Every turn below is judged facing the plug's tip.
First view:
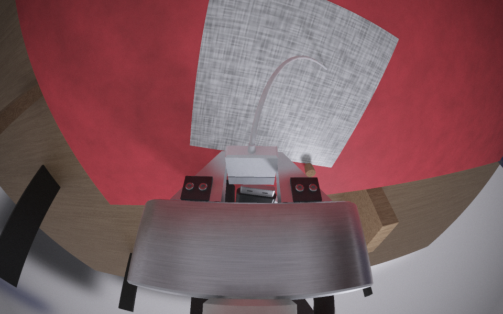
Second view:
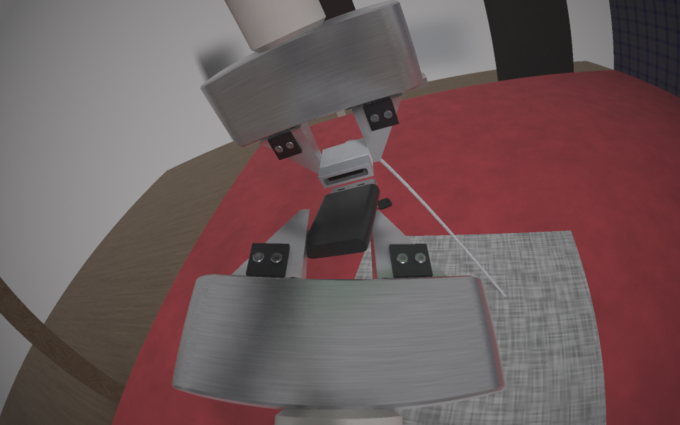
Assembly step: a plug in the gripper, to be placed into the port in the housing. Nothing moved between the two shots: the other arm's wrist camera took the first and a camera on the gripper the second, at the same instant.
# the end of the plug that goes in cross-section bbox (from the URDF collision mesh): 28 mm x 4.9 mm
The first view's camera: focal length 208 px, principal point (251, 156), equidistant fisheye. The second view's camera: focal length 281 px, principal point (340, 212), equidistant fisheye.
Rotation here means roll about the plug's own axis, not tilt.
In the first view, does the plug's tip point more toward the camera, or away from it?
toward
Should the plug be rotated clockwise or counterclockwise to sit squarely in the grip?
counterclockwise
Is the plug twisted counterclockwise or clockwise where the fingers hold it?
clockwise
